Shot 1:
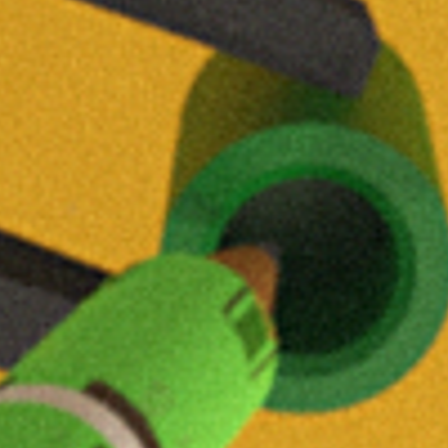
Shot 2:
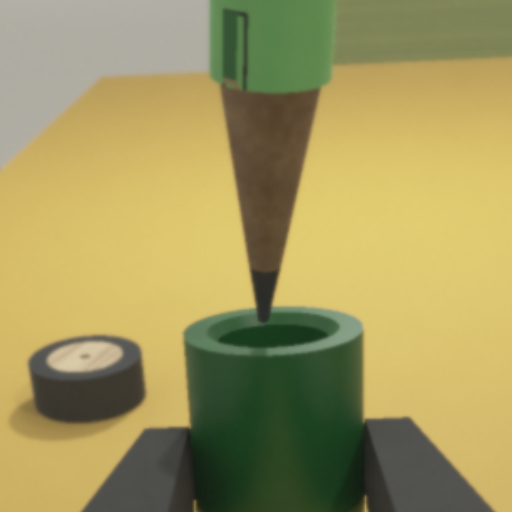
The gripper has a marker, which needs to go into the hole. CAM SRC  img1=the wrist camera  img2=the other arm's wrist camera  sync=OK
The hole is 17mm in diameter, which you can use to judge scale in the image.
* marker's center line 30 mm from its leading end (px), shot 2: (269, 112)
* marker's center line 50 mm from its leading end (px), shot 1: (130, 401)
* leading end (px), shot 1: (270, 250)

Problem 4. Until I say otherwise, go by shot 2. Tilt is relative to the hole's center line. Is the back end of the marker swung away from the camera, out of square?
No

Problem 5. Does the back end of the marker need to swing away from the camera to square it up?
Yes
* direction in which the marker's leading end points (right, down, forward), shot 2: [-0.02, 0.82, 0.58]
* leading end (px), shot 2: (263, 320)

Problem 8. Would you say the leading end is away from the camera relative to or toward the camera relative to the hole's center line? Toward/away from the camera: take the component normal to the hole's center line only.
toward
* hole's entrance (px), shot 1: (305, 272)
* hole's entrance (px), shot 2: (272, 328)
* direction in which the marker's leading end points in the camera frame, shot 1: [0.35, -0.36, 0.87]
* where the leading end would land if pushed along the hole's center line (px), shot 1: (270, 243)

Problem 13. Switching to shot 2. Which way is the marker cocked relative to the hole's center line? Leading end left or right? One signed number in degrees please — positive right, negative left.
-4
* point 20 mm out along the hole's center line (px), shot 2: (267, 193)
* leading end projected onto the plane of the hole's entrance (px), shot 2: (264, 336)
